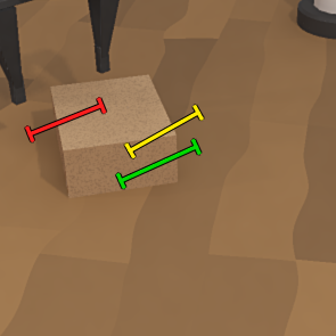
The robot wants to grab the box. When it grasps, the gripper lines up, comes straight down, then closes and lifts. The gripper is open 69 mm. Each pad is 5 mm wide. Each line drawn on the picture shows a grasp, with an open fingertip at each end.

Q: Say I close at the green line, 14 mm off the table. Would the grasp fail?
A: Yes.
